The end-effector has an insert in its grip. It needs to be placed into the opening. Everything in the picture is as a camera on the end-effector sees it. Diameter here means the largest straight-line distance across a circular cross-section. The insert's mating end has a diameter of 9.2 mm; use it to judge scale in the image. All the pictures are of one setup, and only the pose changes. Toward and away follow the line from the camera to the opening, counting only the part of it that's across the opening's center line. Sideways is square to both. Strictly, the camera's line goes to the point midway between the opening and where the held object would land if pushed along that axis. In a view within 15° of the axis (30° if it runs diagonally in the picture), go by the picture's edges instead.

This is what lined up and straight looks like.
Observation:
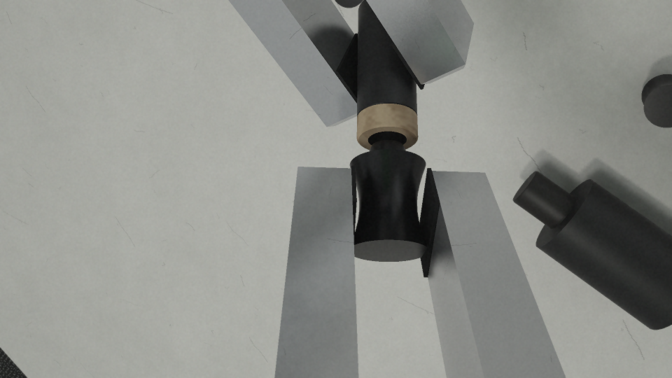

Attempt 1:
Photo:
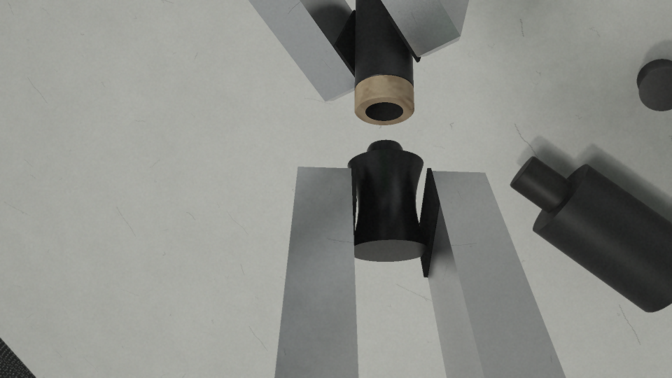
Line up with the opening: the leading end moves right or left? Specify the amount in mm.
0.0 mm
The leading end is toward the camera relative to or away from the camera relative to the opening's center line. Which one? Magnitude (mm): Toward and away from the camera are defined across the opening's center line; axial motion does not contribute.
Toward, 0.2 mm
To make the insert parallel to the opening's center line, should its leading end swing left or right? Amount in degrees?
Right, 1°
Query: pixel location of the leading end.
[384, 146]
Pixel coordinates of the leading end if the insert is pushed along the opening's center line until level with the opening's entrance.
[384, 111]
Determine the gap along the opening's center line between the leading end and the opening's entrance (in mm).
10.1 mm

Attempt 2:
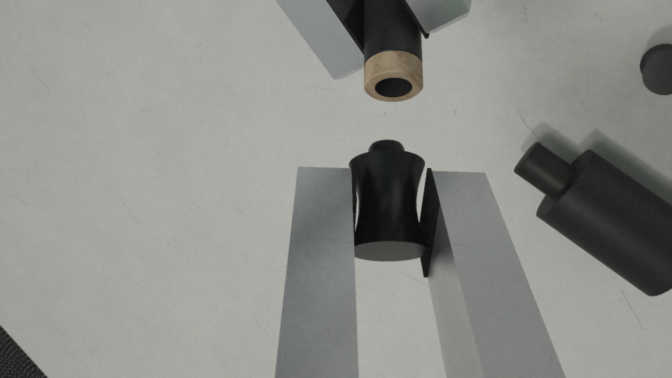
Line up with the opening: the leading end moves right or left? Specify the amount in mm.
Right, 2.1 mm
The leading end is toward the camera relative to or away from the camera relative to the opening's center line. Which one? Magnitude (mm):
0.0 mm
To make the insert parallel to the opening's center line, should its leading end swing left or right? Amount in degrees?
0°
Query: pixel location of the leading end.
[386, 146]
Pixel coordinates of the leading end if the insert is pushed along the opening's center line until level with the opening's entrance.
[385, 88]
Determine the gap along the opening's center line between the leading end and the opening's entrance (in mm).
16.9 mm

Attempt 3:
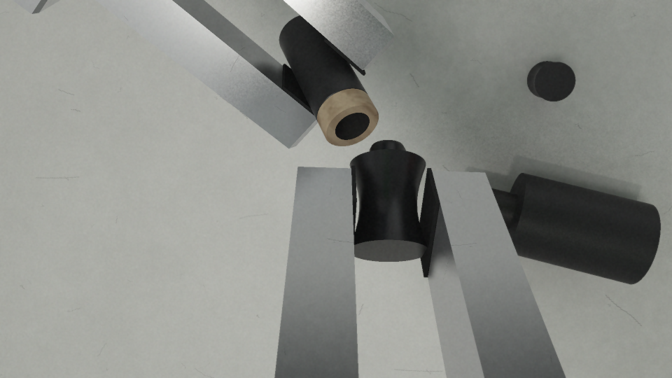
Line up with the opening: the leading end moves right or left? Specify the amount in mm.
Left, 5.3 mm
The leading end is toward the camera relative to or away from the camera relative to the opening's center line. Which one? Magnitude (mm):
Toward, 0.2 mm
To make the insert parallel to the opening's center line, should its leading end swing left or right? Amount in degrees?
Left, 26°
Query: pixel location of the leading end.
[387, 147]
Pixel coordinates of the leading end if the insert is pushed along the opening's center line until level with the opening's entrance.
[369, 116]
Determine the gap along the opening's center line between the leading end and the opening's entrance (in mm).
11.5 mm

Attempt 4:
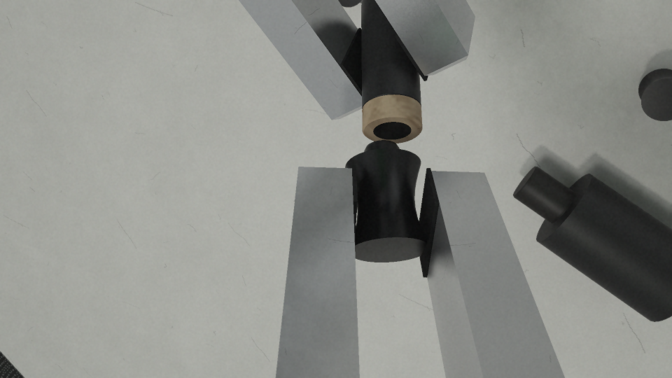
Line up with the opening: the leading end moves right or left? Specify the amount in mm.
Right, 2.8 mm
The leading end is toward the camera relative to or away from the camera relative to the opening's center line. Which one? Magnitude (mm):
Toward, 1.4 mm
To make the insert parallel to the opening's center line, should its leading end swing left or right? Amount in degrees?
Right, 3°
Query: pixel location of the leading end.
[381, 147]
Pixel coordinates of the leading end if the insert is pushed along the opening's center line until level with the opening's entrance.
[381, 128]
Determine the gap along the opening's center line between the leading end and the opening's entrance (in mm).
5.3 mm

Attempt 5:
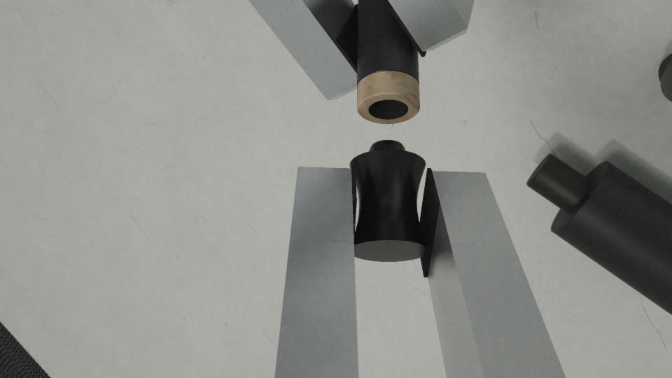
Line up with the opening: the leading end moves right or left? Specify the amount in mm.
Right, 0.4 mm
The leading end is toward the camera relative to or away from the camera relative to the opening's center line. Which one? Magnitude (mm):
Away, 6.5 mm
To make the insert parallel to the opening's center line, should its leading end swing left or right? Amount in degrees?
0°
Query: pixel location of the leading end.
[387, 146]
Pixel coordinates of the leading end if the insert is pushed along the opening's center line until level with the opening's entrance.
[386, 122]
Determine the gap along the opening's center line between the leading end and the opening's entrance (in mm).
6.9 mm

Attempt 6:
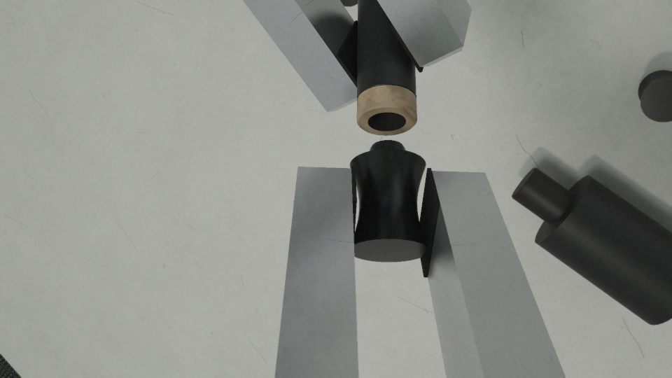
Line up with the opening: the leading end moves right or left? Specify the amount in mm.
0.0 mm
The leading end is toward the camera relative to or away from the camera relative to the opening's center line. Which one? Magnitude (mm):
Away, 0.1 mm
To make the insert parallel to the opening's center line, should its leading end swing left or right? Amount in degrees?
0°
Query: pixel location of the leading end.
[387, 147]
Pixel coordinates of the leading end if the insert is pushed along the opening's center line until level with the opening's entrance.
[387, 122]
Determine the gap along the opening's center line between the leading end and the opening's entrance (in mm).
7.2 mm

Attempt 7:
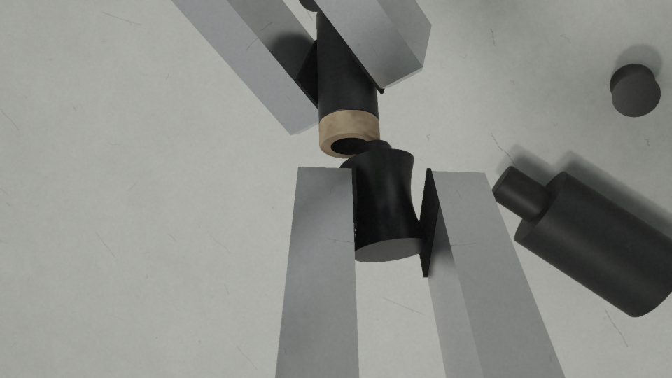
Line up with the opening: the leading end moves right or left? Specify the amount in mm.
Left, 5.8 mm
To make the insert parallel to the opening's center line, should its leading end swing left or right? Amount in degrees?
Right, 6°
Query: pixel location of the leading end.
[373, 147]
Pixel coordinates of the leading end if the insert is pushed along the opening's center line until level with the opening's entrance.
[373, 145]
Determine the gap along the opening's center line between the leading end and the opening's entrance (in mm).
0.5 mm
